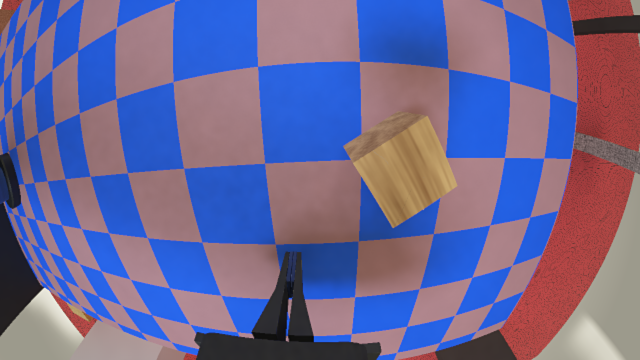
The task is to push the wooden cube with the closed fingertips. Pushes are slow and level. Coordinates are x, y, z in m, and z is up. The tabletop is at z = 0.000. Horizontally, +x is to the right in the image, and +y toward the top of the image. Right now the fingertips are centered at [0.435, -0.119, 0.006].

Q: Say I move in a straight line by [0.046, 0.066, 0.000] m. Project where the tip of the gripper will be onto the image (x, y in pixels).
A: [372, 162]

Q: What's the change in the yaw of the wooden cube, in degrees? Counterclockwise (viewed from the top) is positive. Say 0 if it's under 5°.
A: -17

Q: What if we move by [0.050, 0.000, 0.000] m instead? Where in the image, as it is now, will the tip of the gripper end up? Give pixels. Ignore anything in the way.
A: [368, 258]

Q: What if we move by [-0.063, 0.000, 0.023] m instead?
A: [193, 275]
